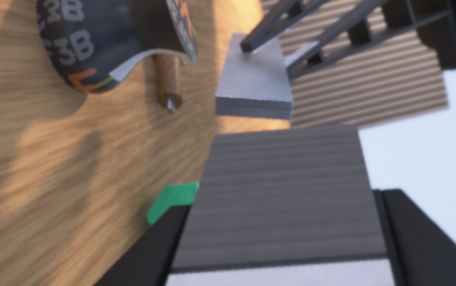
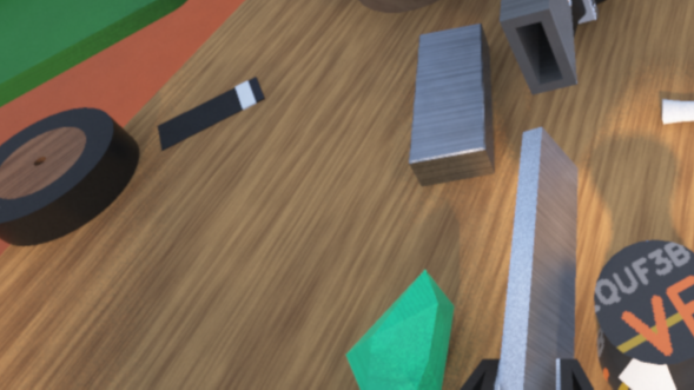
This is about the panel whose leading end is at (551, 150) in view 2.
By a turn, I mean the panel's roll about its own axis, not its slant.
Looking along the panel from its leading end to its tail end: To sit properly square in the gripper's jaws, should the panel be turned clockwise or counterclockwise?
Counterclockwise
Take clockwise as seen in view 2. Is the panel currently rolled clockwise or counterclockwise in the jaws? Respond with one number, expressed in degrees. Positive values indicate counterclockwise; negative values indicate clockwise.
28
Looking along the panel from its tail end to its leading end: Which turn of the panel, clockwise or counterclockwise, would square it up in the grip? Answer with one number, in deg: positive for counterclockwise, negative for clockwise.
-28
